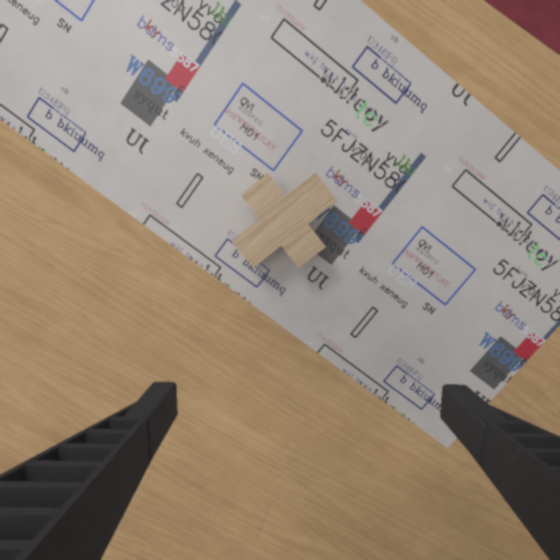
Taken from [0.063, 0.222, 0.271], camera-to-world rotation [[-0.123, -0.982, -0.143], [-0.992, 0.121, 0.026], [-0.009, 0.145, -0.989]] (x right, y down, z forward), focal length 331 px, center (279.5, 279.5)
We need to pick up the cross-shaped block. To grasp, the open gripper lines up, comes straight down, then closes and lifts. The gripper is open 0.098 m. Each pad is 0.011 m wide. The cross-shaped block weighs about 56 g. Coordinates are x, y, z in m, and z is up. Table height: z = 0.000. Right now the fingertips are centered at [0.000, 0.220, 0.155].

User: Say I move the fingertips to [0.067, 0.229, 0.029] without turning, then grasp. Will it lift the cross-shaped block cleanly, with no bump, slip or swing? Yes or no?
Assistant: Yes

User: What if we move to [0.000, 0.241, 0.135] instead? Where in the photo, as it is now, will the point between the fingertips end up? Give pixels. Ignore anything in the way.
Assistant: [256, 382]

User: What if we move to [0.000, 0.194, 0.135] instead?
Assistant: [365, 370]

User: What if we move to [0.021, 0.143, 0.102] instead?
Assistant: [443, 293]

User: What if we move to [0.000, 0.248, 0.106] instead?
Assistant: [248, 359]
